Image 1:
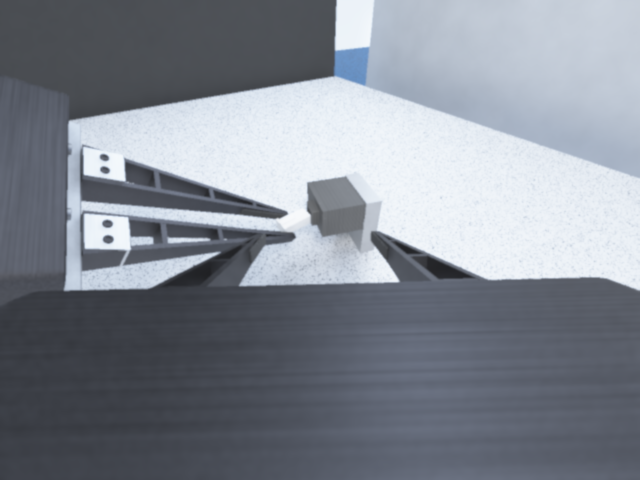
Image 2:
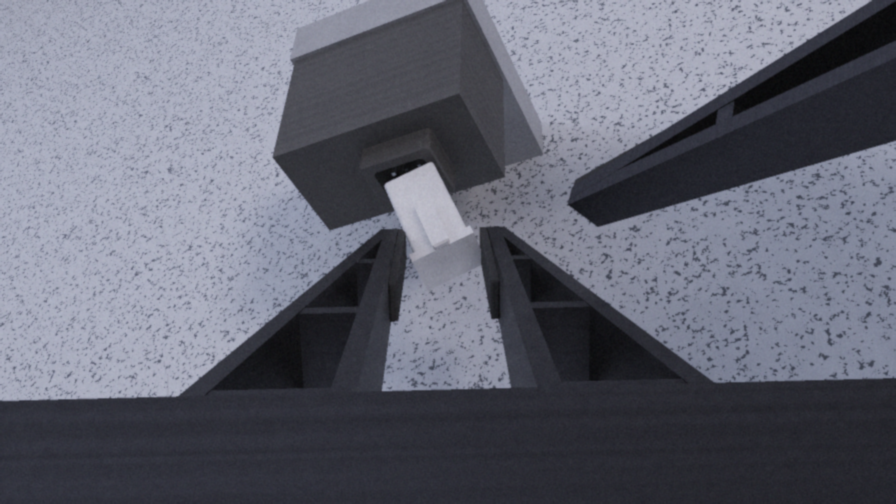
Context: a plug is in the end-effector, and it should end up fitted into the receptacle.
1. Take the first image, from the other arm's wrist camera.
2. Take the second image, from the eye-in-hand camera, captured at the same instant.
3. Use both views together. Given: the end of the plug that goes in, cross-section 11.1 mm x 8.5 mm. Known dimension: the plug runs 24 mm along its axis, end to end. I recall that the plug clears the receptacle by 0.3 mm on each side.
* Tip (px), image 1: [306, 215]
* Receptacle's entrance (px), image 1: [309, 213]
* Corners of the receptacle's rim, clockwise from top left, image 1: [306, 204], [310, 213], [311, 222], [307, 213]
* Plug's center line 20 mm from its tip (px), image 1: [285, 226]
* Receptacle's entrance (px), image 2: [407, 180]
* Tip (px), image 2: [414, 186]
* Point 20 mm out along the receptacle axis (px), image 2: [401, 251]
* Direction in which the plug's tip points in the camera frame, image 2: [-0.31, -0.65, 0.70]
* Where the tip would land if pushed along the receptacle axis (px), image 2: [414, 178]
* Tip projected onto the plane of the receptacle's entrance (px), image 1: [309, 214]
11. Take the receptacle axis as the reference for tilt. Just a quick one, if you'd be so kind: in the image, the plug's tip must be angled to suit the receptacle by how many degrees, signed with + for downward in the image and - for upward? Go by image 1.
+14.8°
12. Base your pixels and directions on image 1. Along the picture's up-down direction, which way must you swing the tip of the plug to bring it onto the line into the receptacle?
Downward
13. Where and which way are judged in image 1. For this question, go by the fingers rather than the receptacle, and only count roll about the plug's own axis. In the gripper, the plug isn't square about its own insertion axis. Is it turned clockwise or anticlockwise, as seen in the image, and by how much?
anticlockwise, 17.8°
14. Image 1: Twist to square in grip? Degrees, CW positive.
+17.8°
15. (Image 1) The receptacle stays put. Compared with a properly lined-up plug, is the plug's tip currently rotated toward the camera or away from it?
The tip is rotated 13.7° away from the camera.
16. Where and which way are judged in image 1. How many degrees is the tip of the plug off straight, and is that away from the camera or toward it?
13.7°, away from the camera
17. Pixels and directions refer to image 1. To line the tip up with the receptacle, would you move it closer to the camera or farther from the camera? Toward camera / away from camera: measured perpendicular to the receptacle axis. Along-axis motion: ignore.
Farther
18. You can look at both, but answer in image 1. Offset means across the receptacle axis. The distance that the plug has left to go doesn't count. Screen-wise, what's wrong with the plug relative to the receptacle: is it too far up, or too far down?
It's too far down on the screen.
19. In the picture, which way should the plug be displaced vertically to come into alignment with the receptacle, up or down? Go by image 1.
Up
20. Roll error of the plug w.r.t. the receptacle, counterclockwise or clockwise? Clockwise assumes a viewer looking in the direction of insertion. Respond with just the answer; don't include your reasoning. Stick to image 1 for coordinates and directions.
Clockwise
